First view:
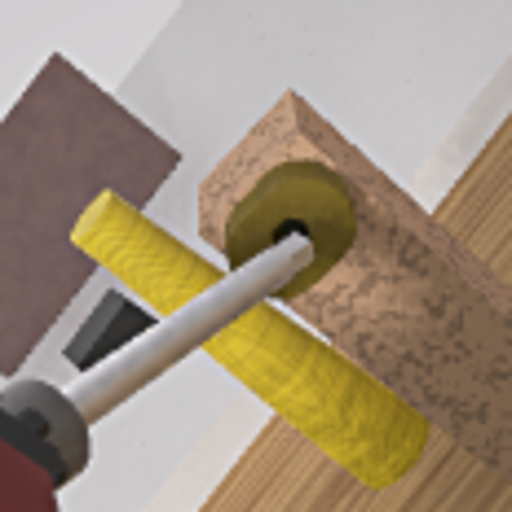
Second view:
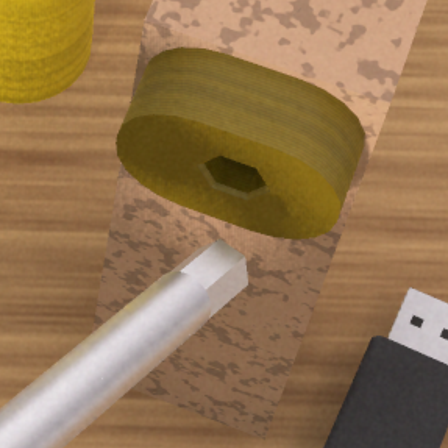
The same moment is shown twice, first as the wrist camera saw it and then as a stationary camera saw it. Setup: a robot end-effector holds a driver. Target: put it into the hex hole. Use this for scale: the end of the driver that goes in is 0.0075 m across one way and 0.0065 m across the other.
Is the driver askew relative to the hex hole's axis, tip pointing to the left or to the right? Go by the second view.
Right

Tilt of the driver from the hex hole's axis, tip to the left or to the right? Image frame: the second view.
Right
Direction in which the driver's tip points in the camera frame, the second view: [0.61, -0.36, 0.70]
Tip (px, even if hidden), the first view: (300, 249)
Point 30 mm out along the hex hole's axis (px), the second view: (153, 382)
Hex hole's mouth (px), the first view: (292, 236)

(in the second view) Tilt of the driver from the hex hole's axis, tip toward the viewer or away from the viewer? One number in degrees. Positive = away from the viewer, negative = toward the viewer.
26

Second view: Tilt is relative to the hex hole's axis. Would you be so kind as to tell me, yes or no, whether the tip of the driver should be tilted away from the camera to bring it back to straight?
No
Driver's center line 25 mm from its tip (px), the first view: (239, 292)
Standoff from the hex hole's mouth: 12.9 mm

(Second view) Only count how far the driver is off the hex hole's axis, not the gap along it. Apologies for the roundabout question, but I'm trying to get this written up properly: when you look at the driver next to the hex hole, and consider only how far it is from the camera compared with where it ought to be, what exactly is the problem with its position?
It's too close to the camera
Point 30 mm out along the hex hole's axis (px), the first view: (302, 305)
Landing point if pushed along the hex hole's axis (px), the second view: (257, 179)
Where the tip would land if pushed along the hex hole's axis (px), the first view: (295, 222)

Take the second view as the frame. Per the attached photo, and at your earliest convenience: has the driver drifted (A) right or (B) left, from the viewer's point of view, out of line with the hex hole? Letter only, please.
A
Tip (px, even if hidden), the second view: (224, 265)
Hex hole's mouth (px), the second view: (233, 178)
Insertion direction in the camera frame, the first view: [-0.08, -0.61, 0.79]

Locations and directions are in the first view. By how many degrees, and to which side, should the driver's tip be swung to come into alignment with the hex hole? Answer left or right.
30 degrees, left
